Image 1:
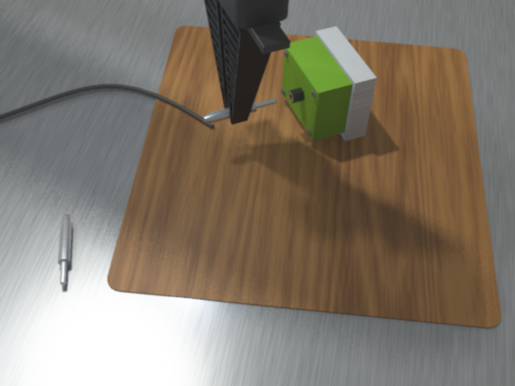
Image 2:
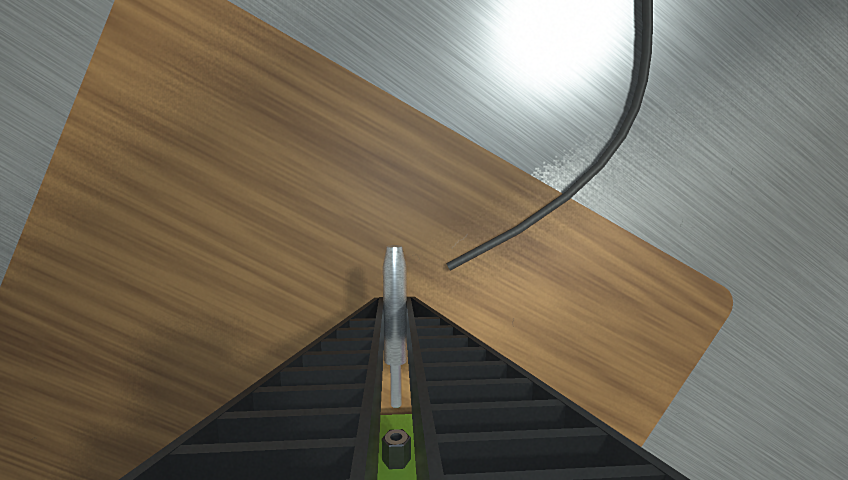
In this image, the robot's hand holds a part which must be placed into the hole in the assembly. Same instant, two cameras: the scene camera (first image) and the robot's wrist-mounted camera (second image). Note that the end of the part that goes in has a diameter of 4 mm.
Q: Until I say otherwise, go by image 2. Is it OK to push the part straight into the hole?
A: Yes. It's lined up and straight, so guide it straight in.
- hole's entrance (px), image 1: (290, 96)
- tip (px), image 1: (276, 100)
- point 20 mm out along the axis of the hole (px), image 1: (267, 103)
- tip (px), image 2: (396, 405)
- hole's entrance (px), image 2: (396, 436)
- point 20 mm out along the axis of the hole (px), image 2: (395, 387)
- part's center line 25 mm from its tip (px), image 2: (395, 342)
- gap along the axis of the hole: 13 mm
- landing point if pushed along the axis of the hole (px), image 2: (396, 436)
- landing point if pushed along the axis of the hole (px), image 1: (290, 96)
